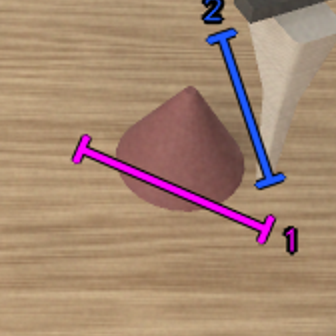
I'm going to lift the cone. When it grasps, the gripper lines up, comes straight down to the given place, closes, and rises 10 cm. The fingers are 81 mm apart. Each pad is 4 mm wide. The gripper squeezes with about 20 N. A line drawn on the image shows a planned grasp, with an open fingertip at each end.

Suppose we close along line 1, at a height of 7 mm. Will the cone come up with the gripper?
No
